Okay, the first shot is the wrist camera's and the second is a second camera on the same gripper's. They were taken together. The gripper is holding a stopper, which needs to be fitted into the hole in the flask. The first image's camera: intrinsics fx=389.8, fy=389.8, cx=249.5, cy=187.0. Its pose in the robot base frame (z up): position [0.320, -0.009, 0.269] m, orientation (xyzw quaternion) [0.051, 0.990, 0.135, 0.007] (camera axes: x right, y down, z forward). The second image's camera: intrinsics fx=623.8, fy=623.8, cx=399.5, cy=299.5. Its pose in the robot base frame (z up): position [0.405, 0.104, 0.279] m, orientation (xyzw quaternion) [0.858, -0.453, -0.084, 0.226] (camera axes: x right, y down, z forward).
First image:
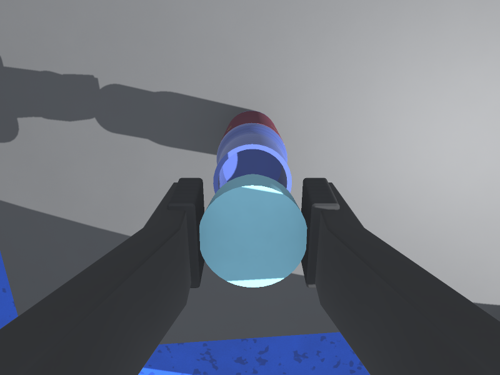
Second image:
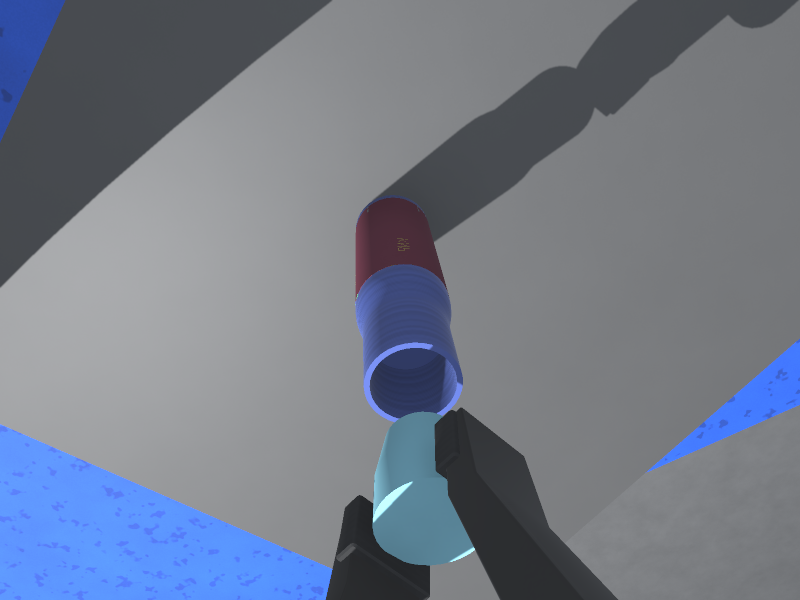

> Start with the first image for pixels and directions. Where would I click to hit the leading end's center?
[252, 203]

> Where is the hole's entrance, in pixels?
[252, 183]

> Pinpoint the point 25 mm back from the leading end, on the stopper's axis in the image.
[252, 233]

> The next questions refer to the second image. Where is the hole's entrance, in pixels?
[413, 385]

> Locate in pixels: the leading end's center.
[421, 441]

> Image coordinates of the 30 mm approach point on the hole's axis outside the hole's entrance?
[422, 452]

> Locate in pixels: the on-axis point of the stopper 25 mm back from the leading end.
[431, 513]

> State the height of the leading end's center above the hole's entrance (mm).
25 mm

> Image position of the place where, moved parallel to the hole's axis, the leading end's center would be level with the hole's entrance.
[413, 385]

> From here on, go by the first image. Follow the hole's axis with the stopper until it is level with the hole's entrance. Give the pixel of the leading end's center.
[252, 183]

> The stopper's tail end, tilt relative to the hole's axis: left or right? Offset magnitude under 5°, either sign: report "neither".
neither

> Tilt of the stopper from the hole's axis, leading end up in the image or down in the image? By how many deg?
0°
